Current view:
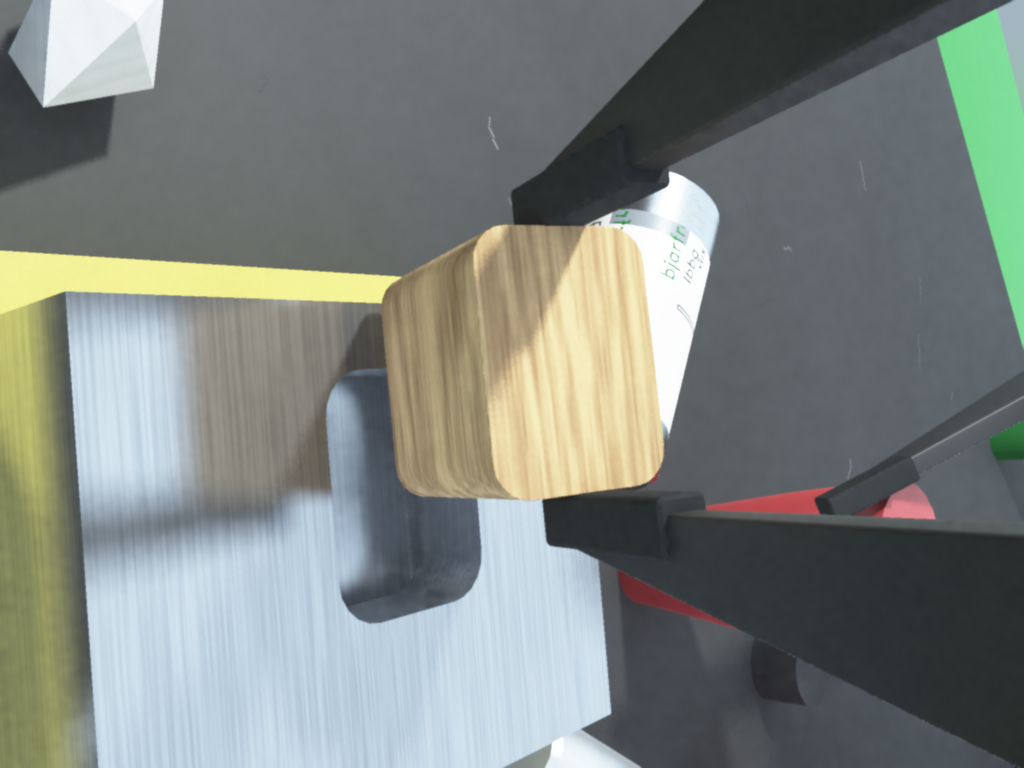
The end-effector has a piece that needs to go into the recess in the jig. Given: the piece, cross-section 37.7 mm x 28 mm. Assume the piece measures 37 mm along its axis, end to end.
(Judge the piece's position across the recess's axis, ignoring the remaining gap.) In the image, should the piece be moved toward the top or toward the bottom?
Bottom
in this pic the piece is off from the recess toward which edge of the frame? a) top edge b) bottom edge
a
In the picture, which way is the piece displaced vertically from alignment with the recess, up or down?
Up
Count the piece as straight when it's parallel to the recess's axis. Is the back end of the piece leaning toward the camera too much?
Yes
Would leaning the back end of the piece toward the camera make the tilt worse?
Yes
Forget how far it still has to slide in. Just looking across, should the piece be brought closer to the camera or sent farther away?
closer
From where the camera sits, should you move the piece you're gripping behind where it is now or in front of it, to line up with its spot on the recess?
In front
